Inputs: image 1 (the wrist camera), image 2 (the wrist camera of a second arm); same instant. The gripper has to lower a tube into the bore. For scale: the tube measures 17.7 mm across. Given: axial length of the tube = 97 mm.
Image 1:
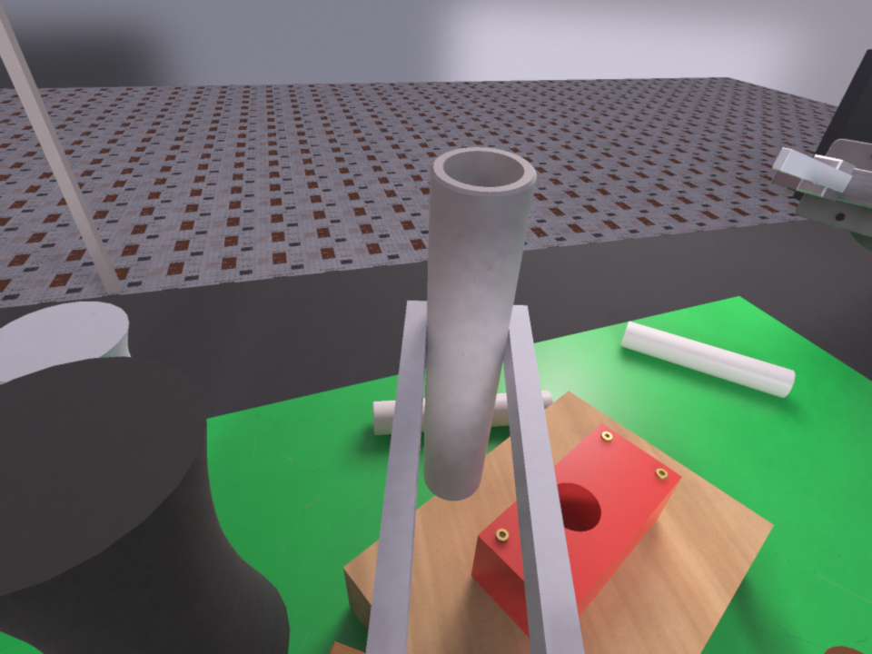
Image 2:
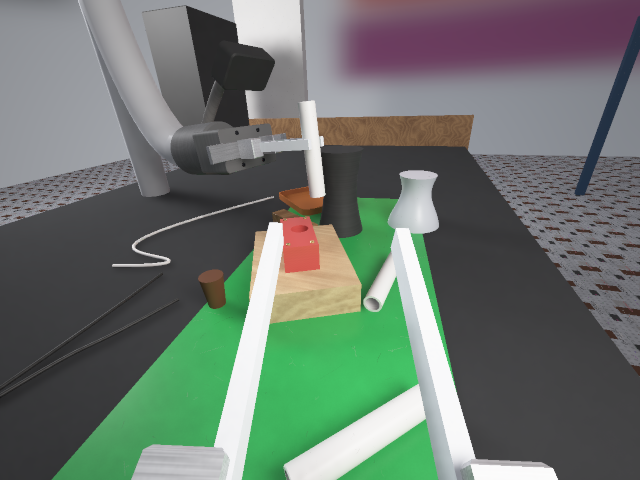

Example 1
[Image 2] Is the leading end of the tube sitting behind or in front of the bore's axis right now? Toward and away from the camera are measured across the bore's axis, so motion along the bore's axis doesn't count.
Behind
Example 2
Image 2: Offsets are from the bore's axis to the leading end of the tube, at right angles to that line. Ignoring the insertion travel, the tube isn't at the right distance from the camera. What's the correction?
Bring it closer to the camera.
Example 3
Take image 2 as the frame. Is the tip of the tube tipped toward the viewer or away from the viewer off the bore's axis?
Toward
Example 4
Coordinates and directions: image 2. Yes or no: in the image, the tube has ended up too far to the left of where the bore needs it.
No
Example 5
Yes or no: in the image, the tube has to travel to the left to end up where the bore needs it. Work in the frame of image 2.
Yes
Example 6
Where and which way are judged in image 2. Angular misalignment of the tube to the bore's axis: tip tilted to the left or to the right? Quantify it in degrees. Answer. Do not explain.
Right, 4 degrees
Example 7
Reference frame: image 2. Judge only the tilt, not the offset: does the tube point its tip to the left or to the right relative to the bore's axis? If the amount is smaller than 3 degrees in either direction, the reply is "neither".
Right
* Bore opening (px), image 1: [573, 506]
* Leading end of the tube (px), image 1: [452, 473]
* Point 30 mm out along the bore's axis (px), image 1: [594, 450]
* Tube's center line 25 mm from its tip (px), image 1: [457, 424]
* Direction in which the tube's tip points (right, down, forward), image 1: [-0.03, 0.73, 0.68]
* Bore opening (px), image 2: [299, 228]
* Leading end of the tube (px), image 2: [317, 195]
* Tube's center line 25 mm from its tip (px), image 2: [314, 173]
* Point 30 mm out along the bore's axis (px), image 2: [297, 201]
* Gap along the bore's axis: 23.1 mm
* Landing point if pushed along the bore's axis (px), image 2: [318, 214]
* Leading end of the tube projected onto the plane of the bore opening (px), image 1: [448, 515]
